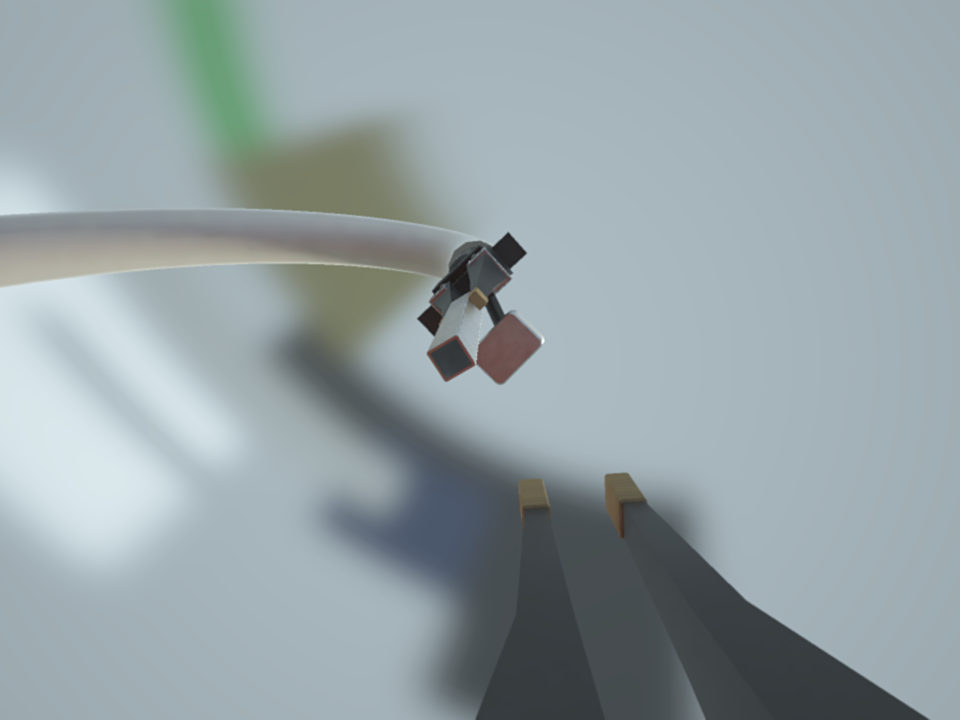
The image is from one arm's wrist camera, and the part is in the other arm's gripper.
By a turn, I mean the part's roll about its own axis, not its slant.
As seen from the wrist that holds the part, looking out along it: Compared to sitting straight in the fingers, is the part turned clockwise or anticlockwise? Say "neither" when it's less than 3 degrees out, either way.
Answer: anticlockwise
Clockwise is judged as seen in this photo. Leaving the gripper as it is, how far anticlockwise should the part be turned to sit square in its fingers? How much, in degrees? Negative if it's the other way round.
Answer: 11.6
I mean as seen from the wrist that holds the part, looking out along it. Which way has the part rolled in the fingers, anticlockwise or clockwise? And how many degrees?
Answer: anticlockwise, 11.6 degrees
